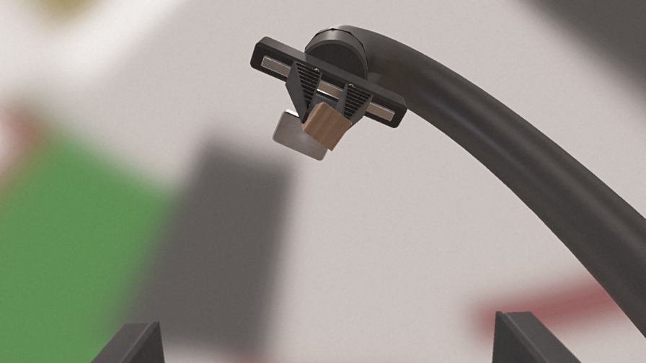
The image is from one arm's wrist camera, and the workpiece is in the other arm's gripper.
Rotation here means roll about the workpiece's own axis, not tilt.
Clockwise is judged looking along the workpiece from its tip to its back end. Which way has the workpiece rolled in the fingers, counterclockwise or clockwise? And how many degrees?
13 deg clockwise

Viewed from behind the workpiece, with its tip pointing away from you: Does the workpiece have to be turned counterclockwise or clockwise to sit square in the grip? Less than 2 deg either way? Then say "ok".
Clockwise

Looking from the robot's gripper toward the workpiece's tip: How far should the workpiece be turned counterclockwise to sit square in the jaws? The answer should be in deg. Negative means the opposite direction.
-13

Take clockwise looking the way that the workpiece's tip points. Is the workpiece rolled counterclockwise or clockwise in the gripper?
Counterclockwise
